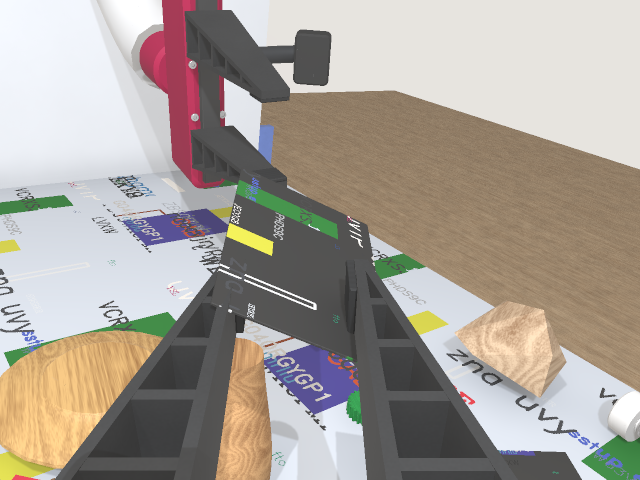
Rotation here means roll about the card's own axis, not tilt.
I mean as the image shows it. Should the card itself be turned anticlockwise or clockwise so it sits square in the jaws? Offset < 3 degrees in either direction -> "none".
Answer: anticlockwise

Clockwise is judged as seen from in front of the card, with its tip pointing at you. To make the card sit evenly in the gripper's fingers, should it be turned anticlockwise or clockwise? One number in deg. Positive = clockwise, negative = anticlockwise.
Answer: +26

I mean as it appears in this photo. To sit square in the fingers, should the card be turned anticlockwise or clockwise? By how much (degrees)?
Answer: anticlockwise, 26 degrees

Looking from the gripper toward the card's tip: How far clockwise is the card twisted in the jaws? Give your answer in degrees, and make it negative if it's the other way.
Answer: +26

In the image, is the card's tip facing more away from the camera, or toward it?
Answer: away
